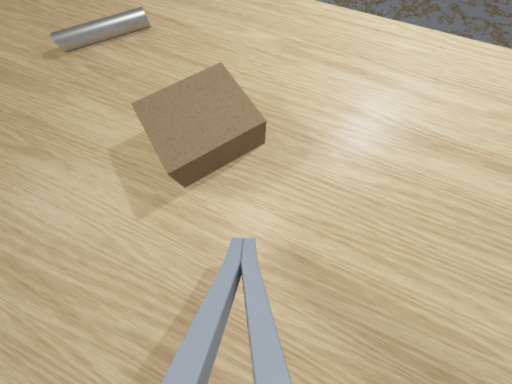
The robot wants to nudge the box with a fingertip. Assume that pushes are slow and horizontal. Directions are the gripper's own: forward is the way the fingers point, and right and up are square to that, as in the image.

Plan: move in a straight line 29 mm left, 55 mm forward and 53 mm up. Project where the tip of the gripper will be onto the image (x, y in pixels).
(211, 147)

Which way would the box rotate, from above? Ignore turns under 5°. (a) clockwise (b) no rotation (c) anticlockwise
b
